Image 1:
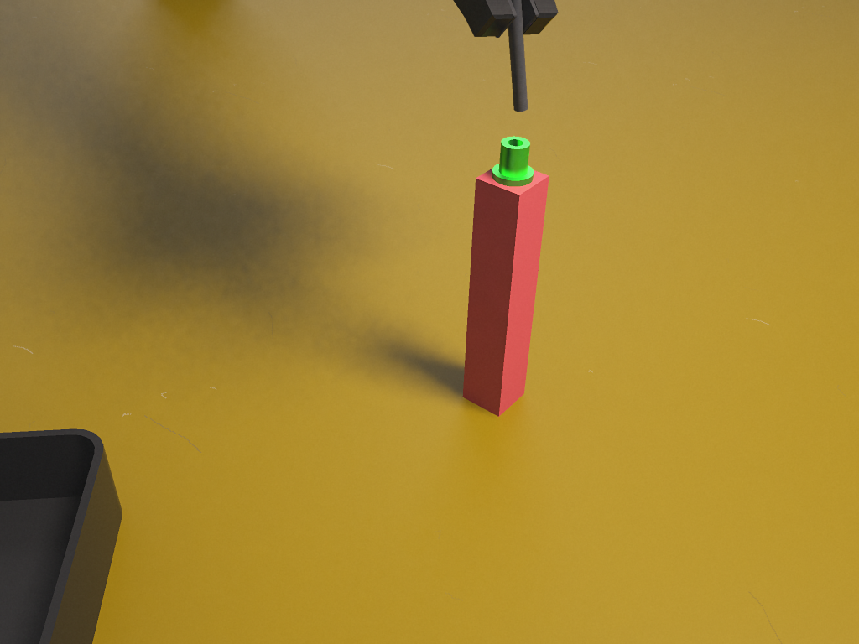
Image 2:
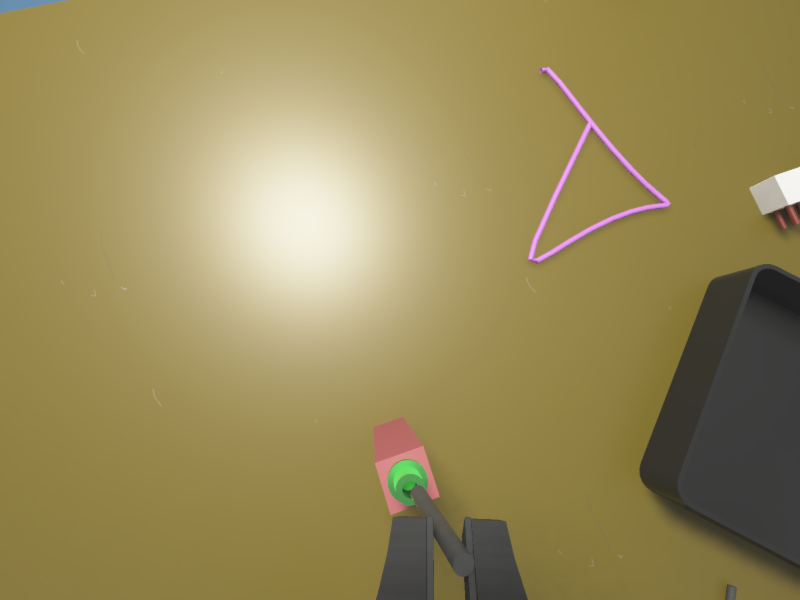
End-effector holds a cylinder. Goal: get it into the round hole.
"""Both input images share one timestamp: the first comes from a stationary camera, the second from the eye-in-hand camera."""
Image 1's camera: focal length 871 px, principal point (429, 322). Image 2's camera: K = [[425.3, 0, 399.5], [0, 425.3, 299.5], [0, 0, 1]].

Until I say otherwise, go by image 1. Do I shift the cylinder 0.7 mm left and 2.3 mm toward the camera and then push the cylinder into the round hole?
Not yet. That move goes the wrong way. Tilt the cylinder's rear end 8° right, pivoting on its tip. Move the cylinder 0.7 mm left and 2.3 mm away from the camera. Then guide it straight in.
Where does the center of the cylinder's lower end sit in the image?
(520, 108)
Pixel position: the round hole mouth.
(515, 142)
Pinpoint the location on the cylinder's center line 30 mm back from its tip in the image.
(514, 6)
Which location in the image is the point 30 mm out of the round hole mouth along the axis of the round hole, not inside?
(524, 46)
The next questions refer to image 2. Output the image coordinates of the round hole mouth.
(410, 489)
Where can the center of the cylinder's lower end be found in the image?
(418, 493)
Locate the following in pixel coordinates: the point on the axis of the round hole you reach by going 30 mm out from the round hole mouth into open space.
(422, 525)
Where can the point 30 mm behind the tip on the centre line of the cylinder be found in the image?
(452, 546)
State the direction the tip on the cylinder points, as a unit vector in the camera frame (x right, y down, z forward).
[-0.19, 0.09, 0.98]
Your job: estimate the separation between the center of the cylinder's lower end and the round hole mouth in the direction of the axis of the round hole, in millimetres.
12.1 mm
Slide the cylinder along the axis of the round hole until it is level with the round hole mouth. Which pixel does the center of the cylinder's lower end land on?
(413, 481)
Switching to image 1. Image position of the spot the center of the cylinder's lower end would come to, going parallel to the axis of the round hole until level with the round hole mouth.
(517, 146)
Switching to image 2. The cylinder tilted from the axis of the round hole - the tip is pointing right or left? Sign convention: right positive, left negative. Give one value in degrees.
-7
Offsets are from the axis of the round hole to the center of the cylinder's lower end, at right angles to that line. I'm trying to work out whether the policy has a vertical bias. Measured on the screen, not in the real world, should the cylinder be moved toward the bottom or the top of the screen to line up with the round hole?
Bottom
